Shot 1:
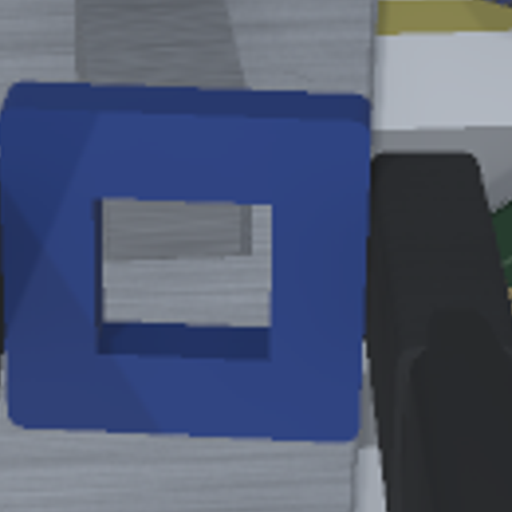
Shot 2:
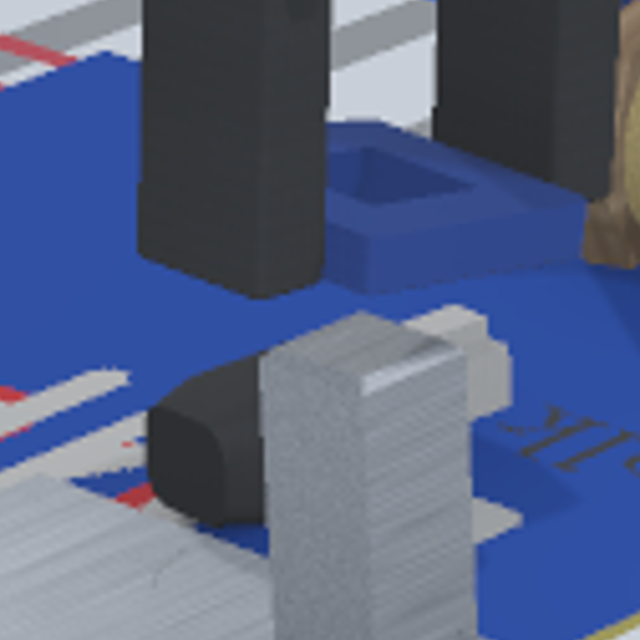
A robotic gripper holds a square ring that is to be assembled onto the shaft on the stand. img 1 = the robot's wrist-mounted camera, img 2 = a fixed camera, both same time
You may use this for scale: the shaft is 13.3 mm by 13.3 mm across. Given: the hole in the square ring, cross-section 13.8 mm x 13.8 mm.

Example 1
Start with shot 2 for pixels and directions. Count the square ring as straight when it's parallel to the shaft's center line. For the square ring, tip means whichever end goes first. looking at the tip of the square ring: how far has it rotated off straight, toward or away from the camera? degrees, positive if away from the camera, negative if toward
-5°
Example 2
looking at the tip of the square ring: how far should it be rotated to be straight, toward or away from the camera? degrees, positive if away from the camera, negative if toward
+5°
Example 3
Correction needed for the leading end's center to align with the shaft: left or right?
Left
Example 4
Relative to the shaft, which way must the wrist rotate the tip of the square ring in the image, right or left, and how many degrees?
Right, 9 degrees
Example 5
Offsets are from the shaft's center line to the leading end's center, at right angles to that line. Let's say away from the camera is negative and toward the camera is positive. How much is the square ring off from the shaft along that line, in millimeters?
+1 mm
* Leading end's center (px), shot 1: (188, 248)
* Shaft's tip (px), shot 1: (175, 197)
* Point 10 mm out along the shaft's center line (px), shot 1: (185, 256)
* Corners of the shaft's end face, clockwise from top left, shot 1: (108, 140), (241, 135), (240, 251), (110, 257)
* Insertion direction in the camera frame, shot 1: [-0.09, -0.50, 0.86]
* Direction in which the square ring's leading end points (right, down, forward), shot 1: [0.09, -0.47, 0.88]
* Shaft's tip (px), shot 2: (361, 344)
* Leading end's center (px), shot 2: (365, 234)
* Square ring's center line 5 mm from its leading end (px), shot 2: (371, 180)
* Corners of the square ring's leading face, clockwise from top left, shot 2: (142, 210), (363, 173), (587, 257), (367, 298)
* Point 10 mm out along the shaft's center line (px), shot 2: (356, 240)
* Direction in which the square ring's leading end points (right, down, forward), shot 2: [-0.12, 0.91, 0.39]
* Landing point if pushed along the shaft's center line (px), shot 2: (371, 348)
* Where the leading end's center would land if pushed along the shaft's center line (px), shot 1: (176, 183)
